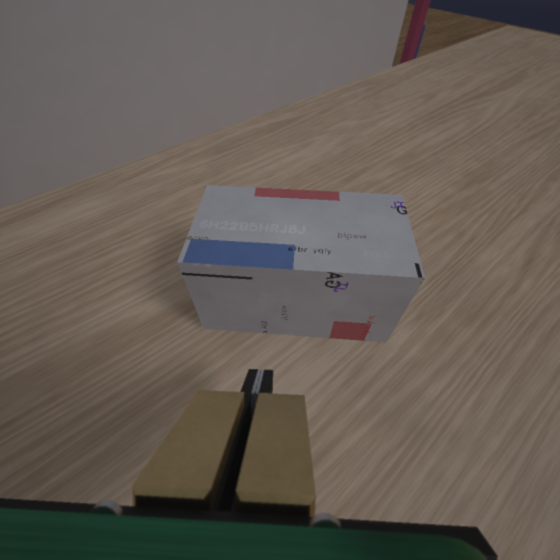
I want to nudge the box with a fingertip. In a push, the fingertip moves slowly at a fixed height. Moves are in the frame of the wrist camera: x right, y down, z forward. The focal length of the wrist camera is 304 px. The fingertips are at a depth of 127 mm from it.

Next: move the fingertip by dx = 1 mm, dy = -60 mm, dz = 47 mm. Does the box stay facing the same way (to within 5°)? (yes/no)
no

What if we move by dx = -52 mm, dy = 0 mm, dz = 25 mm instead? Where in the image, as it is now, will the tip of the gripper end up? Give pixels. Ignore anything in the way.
[158, 371]

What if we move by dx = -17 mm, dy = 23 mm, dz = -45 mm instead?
[186, 535]

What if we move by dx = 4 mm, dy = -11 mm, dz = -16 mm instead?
[268, 374]

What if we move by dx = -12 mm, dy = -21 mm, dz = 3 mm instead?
[232, 337]
